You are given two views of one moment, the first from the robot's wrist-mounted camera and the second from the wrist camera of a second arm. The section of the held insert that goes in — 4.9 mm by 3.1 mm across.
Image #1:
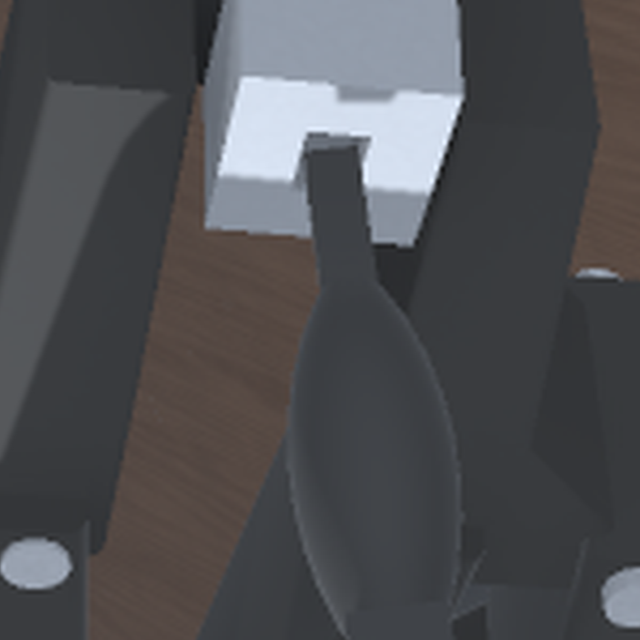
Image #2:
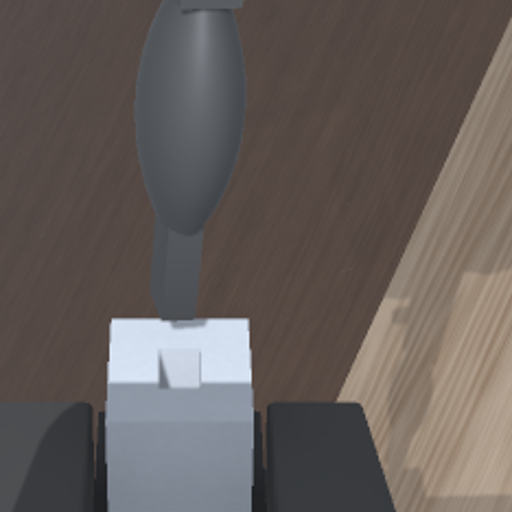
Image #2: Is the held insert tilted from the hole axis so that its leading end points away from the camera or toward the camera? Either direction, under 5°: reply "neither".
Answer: neither
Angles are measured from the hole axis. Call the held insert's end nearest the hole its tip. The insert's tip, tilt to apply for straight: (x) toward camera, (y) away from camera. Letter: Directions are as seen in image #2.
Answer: y
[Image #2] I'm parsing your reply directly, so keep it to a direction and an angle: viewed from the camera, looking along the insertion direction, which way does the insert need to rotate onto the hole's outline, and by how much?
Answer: clockwise 13°
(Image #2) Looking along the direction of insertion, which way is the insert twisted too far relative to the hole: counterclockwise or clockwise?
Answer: counterclockwise
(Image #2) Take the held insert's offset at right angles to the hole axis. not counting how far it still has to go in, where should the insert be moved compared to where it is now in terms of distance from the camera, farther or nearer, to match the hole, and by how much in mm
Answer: nearer, 4.0 mm
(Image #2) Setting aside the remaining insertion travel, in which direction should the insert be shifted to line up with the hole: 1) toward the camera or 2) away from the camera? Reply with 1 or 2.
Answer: 1
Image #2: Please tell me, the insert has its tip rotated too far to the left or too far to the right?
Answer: Too far to the left.
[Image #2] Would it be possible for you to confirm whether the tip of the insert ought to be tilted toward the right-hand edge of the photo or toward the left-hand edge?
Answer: It ought to be tilted toward the right-hand edge.
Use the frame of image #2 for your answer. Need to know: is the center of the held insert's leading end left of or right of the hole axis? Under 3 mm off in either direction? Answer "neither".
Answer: neither
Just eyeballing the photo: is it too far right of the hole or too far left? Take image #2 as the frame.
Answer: It's too far left.
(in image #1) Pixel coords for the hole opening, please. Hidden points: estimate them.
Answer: [330, 163]
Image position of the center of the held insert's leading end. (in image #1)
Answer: [332, 174]
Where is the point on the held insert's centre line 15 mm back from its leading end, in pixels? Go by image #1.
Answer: [363, 393]
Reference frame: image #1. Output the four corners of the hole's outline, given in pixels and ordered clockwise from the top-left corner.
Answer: [306, 131], [371, 137], [353, 195], [290, 189]
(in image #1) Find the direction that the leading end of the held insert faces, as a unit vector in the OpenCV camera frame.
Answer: [-0.13, -0.80, 0.58]
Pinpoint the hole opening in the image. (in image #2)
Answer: [179, 368]
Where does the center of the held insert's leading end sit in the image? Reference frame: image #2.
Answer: [171, 306]
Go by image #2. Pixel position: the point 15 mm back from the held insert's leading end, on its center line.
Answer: [185, 158]
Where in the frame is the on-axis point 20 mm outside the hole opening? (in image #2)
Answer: [179, 176]
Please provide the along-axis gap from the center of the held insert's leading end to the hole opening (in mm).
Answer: 3.8
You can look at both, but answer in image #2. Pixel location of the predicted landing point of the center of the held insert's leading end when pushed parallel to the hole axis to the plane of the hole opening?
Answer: [172, 340]
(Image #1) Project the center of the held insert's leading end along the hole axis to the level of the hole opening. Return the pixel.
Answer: [331, 119]
